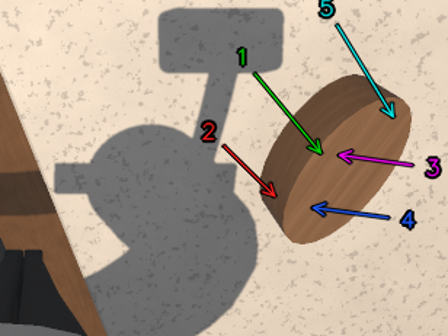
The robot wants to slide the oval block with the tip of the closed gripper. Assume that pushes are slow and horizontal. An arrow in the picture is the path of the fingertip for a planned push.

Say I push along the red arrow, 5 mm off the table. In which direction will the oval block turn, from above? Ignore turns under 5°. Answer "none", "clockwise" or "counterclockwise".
counterclockwise
